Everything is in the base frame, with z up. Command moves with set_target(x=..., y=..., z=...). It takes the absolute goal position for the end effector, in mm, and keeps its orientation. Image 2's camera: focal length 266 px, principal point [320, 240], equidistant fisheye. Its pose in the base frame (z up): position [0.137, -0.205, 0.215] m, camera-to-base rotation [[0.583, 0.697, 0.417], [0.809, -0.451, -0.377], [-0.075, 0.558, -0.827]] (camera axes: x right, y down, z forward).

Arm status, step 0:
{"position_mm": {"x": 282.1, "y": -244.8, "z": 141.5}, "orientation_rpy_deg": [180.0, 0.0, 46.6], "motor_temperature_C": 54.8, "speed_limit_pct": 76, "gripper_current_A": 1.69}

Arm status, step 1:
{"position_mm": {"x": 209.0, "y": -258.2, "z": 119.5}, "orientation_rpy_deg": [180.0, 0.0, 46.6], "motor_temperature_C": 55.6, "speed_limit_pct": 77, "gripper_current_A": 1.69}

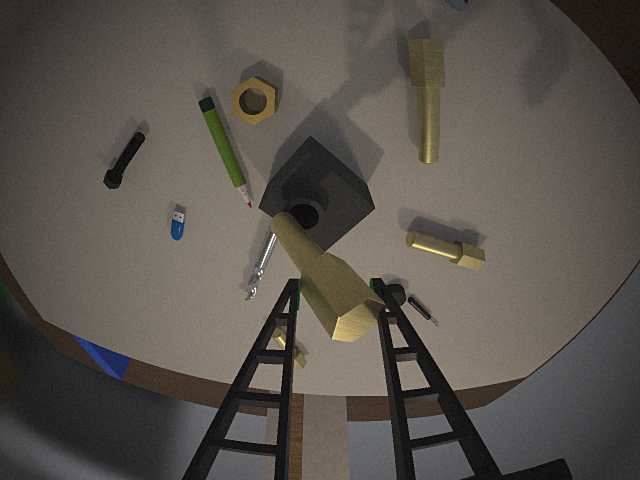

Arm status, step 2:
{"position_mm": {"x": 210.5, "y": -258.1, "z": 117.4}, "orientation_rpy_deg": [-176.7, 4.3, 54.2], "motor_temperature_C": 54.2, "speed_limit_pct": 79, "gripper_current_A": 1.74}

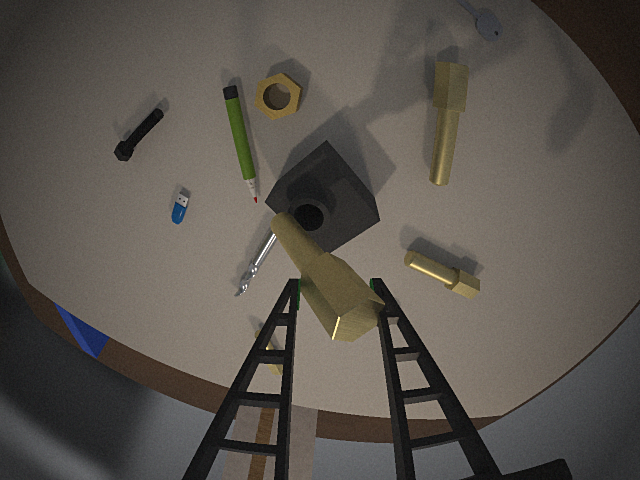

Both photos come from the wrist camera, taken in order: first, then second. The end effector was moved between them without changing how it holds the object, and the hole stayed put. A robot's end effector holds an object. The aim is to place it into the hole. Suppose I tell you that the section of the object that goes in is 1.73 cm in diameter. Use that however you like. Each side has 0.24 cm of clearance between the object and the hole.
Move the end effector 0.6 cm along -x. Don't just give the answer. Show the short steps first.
Now at {"x": 210.5, "y": -258.1, "z": 117.4}
Move by {"x": -6.0, "y": 0.0, "z": 0.0}
x: 210.5 - 6.0 = 204.5
y: -258.1 + 0.0 = -258.1
z: 117.4 + 0.0 = 117.4
So: set_target(x=204.5, y=-258.1, z=117.4)
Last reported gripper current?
1.74 A
